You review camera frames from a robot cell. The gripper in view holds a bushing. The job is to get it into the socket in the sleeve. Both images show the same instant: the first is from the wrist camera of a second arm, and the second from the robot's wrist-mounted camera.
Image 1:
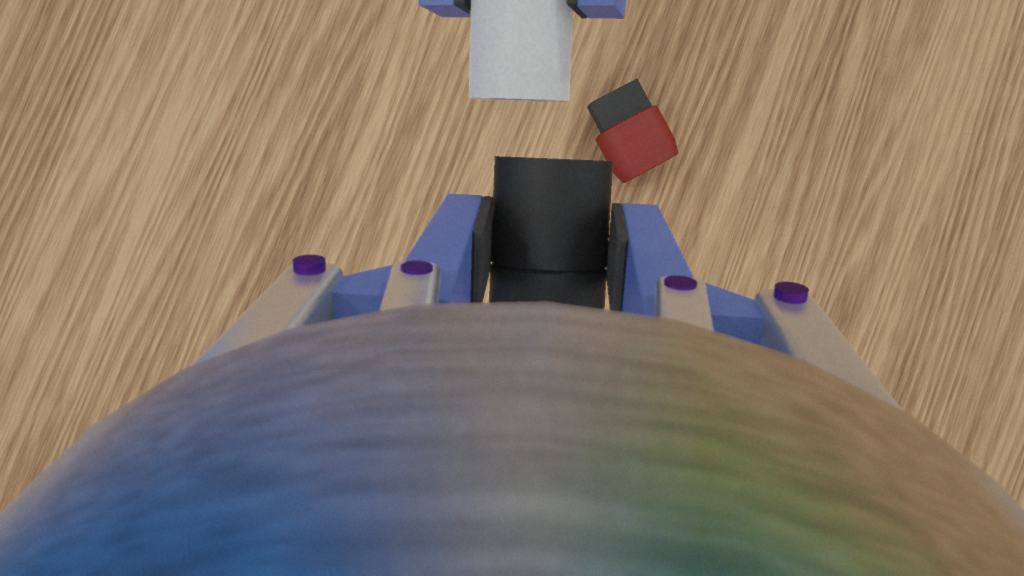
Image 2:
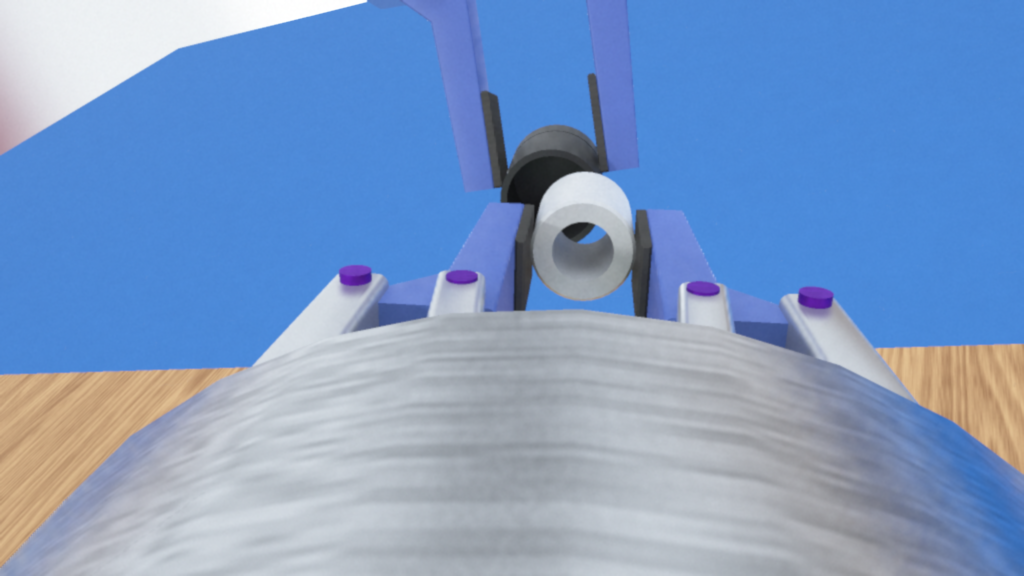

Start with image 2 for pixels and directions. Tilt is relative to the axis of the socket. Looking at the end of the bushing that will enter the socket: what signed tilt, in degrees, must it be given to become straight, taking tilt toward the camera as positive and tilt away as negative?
2.4°

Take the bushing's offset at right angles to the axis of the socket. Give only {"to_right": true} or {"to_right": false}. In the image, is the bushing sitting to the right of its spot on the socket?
{"to_right": true}

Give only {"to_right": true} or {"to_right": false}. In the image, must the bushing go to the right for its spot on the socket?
{"to_right": false}
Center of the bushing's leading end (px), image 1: [518, 99]
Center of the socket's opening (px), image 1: [553, 158]
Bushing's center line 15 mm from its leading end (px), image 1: [521, 18]
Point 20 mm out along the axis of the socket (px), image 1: [559, 51]
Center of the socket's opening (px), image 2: [551, 200]
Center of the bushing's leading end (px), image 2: [584, 217]
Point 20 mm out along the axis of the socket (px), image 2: [546, 226]
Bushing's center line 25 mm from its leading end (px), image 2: [582, 250]
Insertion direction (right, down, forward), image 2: [0.09, -0.35, 0.93]
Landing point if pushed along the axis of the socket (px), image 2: [585, 203]
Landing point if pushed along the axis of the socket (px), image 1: [516, 157]
